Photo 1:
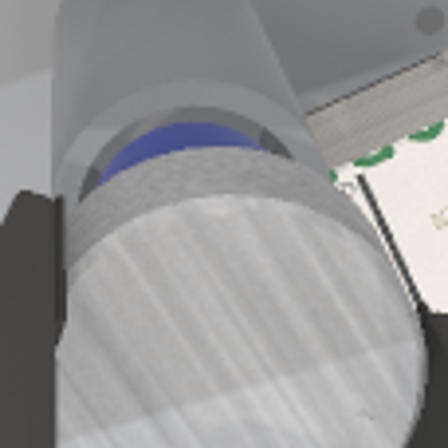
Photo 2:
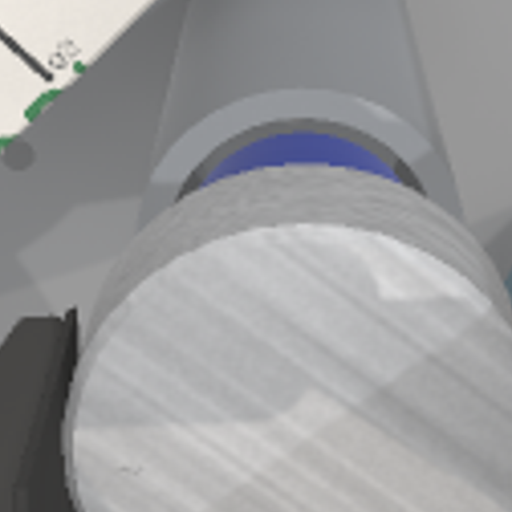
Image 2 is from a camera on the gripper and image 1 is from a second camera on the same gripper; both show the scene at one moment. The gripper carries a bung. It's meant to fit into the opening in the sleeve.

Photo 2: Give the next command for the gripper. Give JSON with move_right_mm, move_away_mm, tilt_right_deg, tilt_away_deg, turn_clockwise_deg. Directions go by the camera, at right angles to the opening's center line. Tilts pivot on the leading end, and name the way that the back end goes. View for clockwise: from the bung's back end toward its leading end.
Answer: {"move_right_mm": 0.0, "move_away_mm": 0.2, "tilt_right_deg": 0, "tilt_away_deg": 0, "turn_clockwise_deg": 0}
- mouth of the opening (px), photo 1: [192, 216]
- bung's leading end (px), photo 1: [191, 218]
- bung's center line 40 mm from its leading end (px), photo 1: [227, 382]
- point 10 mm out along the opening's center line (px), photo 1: [199, 250]
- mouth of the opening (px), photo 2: [301, 244]
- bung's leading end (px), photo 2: [301, 243]
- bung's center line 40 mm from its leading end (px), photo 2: [304, 449]
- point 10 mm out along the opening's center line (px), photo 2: [302, 286]
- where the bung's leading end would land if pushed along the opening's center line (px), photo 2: [301, 242]
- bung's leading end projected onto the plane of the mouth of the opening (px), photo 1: [191, 217]
